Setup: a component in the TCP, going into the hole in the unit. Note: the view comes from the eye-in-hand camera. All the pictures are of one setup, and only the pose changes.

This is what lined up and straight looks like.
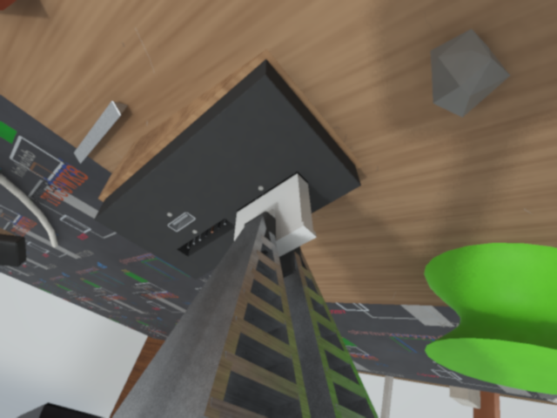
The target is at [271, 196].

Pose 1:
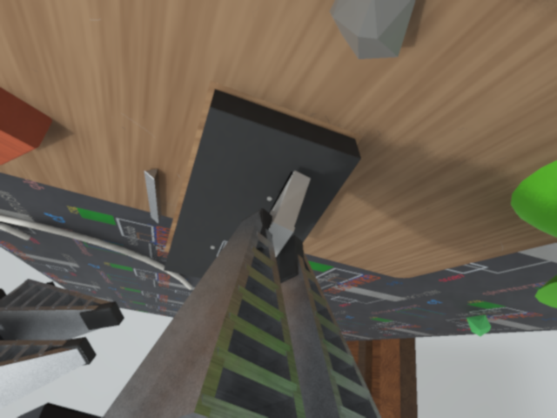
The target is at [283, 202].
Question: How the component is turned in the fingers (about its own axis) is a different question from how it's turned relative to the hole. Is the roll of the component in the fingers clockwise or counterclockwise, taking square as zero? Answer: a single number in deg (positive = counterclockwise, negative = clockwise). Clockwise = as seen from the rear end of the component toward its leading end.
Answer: 30
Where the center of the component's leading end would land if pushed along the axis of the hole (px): [286, 195]
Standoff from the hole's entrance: 2.6 mm

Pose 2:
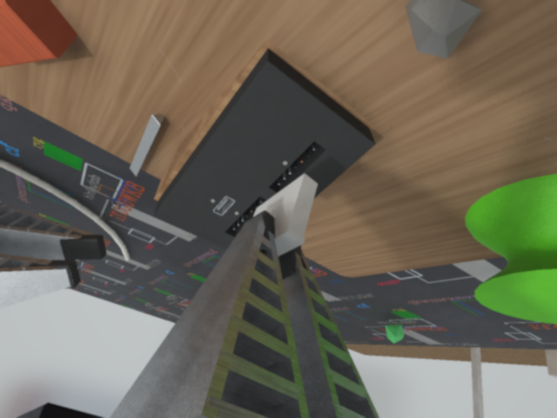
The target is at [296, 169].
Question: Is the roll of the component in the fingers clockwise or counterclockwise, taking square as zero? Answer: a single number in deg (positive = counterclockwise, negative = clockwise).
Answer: 13
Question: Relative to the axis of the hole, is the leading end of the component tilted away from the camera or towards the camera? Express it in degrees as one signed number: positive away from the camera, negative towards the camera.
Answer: -5
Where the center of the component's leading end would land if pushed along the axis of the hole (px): [283, 163]
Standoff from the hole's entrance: 22.6 mm

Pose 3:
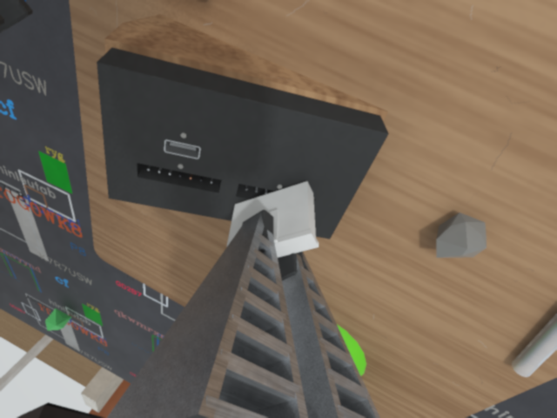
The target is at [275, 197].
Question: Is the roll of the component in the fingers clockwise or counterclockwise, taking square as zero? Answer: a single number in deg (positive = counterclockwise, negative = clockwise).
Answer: -15
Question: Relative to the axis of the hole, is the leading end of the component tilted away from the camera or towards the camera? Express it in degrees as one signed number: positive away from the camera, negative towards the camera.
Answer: 1
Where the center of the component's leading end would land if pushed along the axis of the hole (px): [273, 194]
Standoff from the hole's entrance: 2.5 mm

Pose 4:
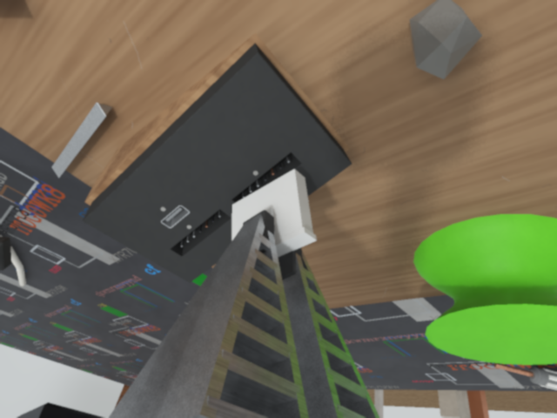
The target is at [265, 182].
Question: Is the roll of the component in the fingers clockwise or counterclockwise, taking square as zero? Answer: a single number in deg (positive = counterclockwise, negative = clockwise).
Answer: -1
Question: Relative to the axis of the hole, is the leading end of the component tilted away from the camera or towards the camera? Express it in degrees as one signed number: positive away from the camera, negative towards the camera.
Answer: -15
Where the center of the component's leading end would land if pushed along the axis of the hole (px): [265, 182]
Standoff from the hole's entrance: 6.4 mm

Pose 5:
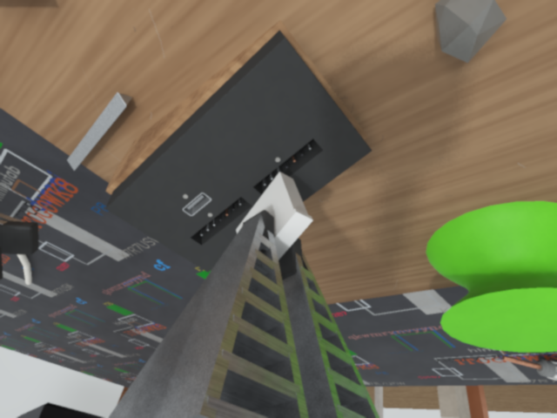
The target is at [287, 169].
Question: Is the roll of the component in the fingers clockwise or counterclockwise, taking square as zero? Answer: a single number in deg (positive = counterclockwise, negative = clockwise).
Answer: 14
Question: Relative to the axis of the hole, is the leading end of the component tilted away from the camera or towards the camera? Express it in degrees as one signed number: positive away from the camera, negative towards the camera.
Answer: 2
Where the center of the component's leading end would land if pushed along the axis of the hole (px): [261, 191]
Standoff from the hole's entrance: 9.7 mm

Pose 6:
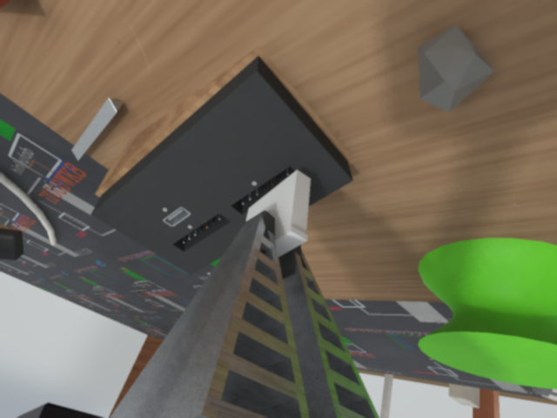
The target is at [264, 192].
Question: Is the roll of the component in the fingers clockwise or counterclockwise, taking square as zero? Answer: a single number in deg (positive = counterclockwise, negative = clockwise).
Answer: 12
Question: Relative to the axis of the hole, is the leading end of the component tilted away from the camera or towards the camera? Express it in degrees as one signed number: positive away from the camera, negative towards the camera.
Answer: -8
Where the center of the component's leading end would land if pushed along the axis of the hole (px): [277, 187]
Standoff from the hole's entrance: 4.1 mm
